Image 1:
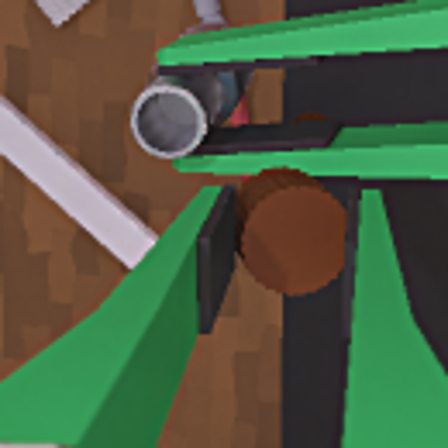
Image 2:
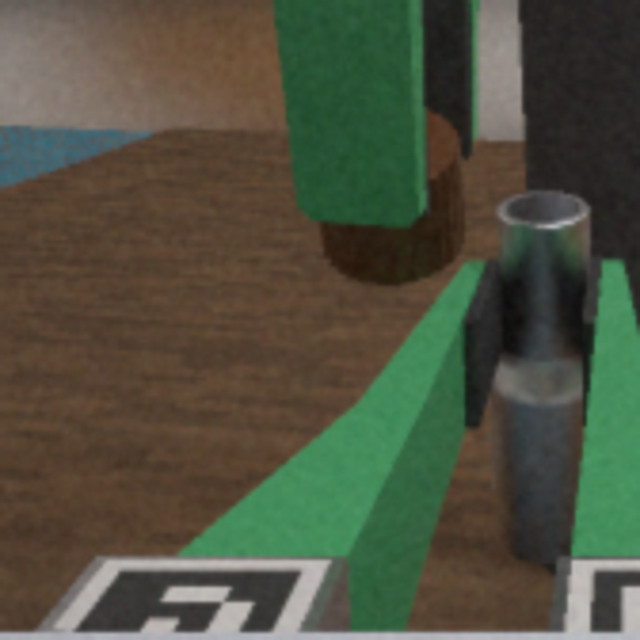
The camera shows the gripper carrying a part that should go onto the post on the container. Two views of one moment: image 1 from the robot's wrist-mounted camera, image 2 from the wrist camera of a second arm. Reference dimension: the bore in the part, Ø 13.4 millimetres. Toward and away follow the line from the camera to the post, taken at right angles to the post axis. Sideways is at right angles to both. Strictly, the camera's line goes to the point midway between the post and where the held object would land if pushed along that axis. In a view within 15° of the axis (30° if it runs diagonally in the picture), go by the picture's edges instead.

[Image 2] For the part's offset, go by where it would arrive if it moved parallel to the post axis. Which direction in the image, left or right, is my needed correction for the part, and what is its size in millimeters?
Right, 18.8 mm

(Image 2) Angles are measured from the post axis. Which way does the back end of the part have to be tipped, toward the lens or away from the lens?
Away from the lens

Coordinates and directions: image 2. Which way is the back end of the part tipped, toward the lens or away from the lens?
Toward the lens

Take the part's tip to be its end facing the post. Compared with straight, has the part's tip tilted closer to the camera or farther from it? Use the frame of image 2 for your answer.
Farther from the camera.

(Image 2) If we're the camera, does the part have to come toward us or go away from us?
away from us

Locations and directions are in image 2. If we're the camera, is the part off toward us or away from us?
toward us

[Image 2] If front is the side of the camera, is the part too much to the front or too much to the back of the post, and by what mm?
Too much to the front, 13.7 mm.
